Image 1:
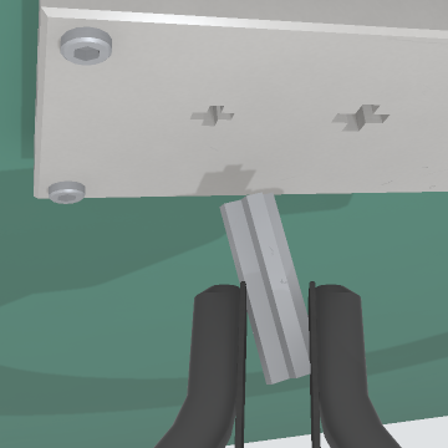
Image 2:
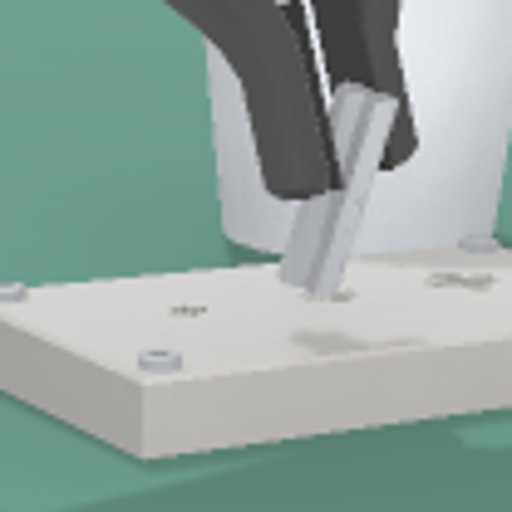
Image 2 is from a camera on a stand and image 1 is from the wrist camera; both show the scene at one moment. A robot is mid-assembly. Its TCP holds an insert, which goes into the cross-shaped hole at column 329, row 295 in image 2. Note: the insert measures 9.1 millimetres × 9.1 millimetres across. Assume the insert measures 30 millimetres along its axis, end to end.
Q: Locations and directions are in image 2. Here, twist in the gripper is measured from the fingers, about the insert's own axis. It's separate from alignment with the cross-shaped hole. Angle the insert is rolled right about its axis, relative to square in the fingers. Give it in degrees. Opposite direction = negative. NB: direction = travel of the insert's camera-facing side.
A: -20
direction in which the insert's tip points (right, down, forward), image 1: [-0.27, -0.93, 0.23]
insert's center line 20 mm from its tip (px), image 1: [277, 314]

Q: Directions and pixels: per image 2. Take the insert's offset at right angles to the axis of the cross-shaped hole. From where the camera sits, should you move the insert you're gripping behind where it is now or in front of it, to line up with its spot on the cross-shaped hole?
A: Behind

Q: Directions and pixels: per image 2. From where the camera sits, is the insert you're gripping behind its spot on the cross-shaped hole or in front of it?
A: In front

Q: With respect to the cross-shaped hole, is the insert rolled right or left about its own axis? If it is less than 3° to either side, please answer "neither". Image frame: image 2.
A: neither
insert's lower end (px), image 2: [306, 285]
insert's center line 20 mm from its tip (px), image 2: [347, 157]
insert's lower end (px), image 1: [246, 199]
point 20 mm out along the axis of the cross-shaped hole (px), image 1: [384, 234]
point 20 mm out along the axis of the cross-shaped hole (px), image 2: [333, 168]
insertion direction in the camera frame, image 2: [-0.05, 0.98, 0.21]

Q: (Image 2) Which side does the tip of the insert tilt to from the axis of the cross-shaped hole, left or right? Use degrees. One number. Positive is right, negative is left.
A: -15

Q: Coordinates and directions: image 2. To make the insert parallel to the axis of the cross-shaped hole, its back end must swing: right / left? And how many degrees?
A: 15° left

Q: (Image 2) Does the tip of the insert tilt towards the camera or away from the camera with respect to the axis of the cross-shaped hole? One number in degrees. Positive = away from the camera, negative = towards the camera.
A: 2

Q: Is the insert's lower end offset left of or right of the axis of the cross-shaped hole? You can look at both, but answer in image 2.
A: left

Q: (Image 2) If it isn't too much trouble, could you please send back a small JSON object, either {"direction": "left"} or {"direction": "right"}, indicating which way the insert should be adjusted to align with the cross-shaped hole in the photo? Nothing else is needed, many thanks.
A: {"direction": "right"}
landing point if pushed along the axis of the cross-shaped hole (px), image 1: [242, 164]
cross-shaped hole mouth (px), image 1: [360, 118]
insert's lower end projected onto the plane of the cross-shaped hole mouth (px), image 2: [305, 329]

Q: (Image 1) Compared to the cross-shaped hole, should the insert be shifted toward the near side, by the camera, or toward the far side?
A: Toward the near side, 10.7 mm.
